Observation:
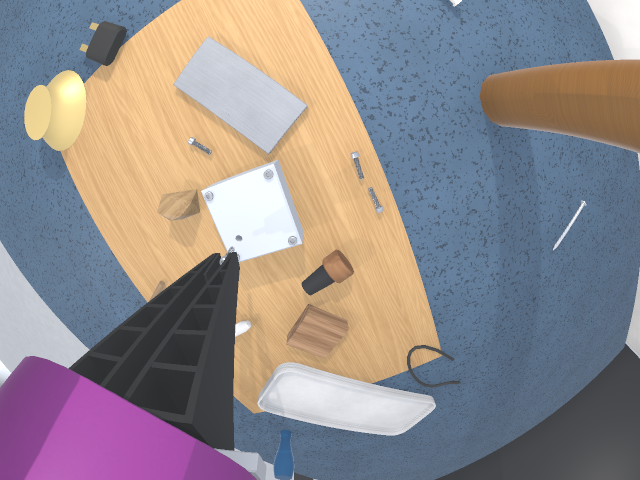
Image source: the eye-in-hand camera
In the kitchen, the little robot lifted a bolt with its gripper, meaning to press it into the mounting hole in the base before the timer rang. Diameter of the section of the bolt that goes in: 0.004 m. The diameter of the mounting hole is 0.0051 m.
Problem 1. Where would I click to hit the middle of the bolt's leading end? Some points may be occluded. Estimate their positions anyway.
[232, 248]

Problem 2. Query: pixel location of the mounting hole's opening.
[238, 238]

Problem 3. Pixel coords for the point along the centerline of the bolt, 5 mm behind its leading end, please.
[230, 252]

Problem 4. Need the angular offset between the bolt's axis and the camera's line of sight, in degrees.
30

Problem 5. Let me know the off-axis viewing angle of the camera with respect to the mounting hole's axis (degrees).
27

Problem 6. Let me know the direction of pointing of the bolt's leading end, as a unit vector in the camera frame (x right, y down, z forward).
[-0.02, -0.39, 0.92]

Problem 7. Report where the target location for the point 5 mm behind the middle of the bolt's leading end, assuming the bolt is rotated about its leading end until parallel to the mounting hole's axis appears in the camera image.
[230, 252]

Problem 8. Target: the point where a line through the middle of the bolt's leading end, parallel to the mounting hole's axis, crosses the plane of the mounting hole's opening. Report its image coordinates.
[237, 241]

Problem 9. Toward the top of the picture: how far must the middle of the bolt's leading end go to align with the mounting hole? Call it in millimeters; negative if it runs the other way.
+1.8

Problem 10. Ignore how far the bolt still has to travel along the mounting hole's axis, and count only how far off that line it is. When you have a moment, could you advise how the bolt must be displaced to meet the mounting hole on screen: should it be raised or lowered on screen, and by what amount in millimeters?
Raised, 1.8 mm

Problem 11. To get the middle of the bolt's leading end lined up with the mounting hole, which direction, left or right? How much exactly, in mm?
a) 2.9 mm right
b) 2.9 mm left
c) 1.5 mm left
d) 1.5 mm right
d

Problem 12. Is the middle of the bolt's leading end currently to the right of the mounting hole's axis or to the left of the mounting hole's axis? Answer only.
left

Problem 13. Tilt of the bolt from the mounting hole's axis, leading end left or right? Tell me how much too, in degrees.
Can't tell exactly from this view: somewhere between 16° left and 18° right. A closer look or another angle would help.

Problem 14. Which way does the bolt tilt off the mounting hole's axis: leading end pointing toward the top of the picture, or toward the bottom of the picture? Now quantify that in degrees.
Hard to tell from this view: somewhere between 4° up and 31° down. I'd look again from closer, or from another side.
